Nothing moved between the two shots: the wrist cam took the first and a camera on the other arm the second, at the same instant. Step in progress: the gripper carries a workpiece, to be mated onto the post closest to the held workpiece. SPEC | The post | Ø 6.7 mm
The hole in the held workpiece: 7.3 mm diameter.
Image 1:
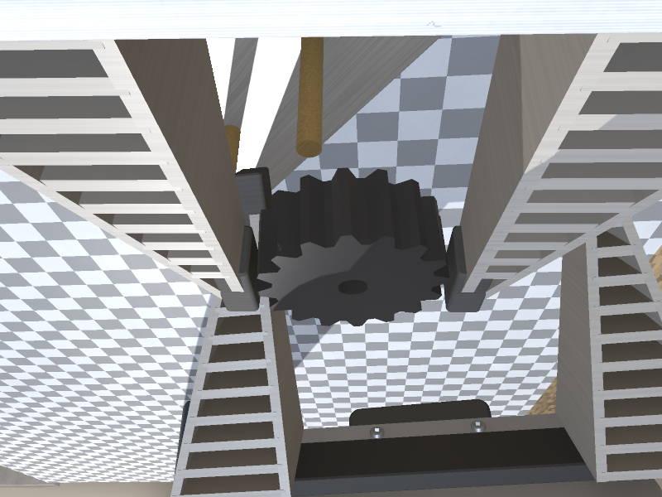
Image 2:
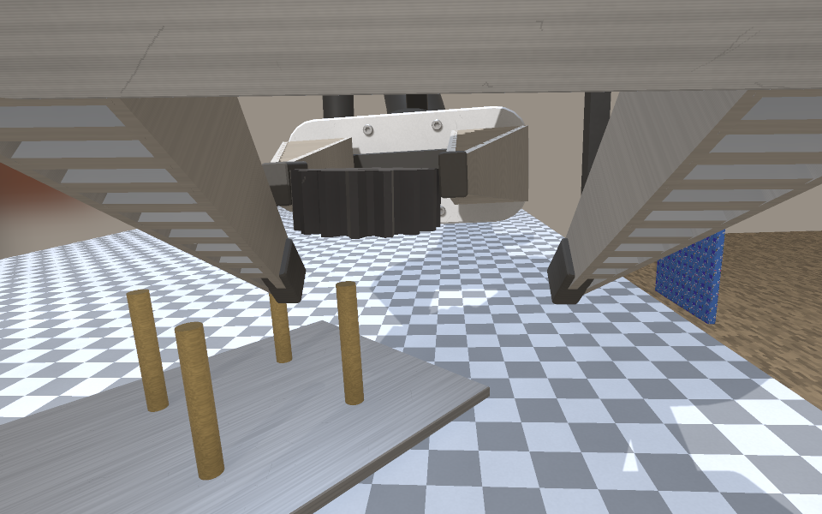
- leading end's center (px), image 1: (349, 225)
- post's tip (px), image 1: (308, 149)
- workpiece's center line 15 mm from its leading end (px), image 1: (352, 278)
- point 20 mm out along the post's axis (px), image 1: (306, 212)
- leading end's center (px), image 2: (368, 226)
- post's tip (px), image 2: (345, 283)
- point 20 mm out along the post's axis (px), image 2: (341, 224)
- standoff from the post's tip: 20 mm
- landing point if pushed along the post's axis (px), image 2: (372, 288)
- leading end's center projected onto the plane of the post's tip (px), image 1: (348, 162)
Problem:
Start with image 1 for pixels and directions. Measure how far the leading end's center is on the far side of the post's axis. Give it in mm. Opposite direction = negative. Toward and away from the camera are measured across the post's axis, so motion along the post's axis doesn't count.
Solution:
5
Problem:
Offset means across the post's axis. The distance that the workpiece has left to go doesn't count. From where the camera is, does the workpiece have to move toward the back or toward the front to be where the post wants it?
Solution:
front
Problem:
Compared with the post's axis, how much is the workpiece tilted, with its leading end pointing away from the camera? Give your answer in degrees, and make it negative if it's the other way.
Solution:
0.1
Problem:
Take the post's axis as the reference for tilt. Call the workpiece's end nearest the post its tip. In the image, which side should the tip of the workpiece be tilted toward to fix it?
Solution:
Right
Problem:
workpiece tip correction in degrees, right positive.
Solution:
2.1
